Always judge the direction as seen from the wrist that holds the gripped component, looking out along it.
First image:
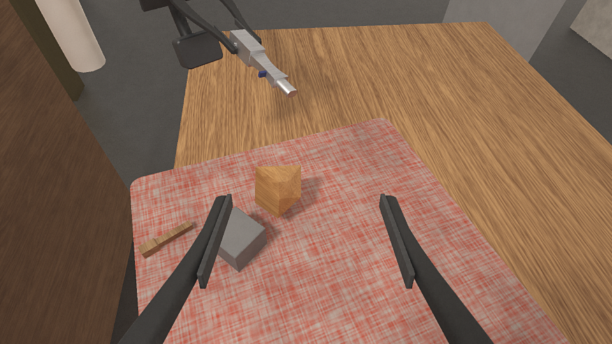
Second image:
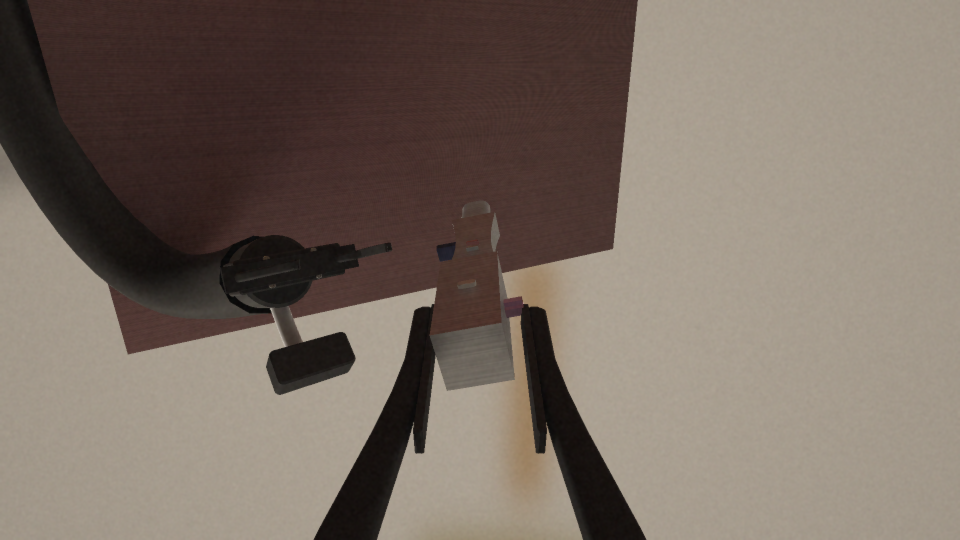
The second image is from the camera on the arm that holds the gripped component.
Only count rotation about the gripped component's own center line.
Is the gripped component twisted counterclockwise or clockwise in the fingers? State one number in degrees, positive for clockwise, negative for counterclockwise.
-12.1
